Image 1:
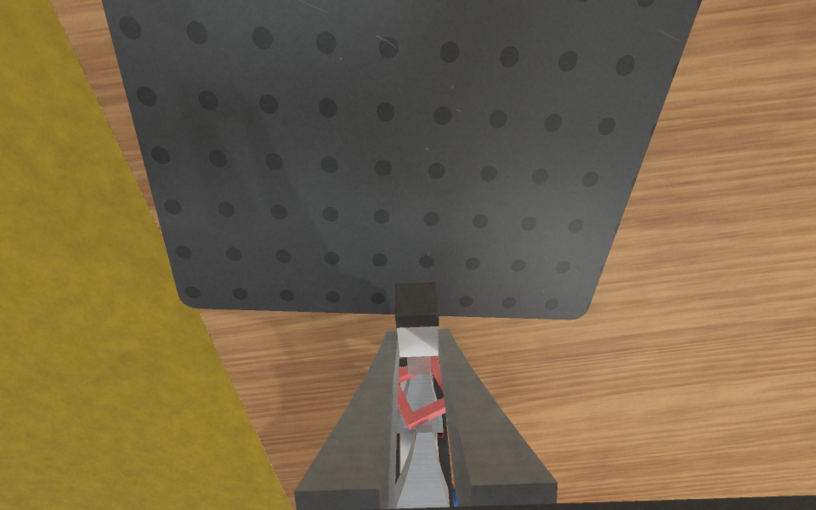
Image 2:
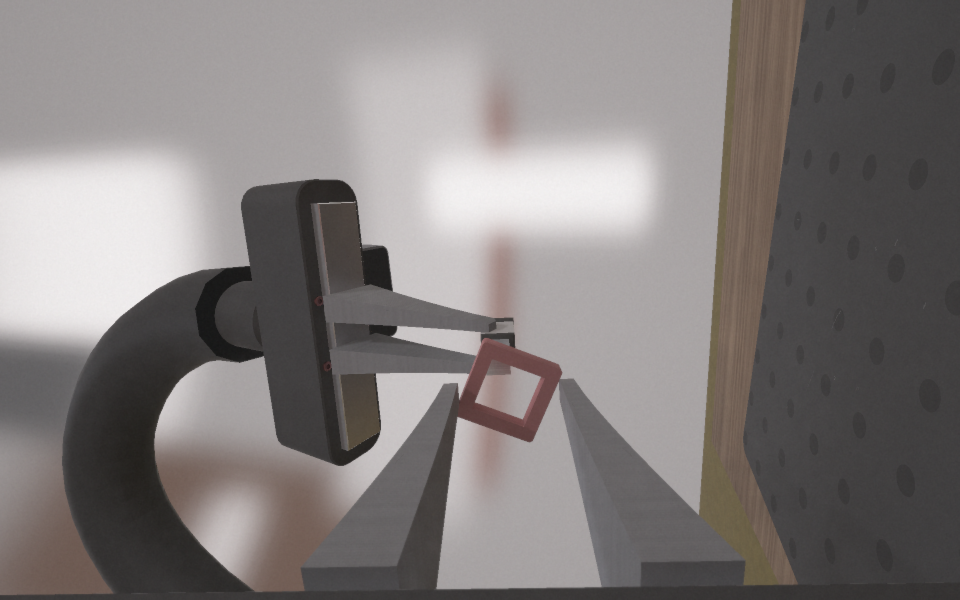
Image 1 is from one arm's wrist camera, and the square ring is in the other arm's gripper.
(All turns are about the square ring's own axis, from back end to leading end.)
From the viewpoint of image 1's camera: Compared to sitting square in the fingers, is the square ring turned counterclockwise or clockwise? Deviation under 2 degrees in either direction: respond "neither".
Counterclockwise
